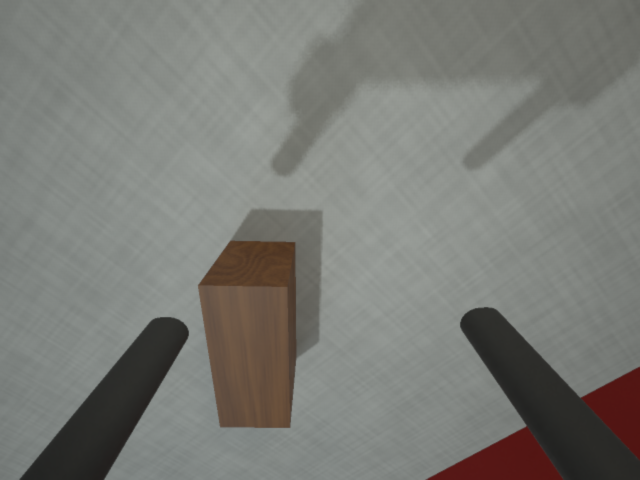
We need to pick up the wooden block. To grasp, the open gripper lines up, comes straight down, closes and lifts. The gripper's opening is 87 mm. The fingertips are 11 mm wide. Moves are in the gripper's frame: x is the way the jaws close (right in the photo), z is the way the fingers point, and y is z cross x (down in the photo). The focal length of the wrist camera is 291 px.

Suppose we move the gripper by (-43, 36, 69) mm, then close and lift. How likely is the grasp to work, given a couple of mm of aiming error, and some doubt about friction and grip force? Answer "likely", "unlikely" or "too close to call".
likely
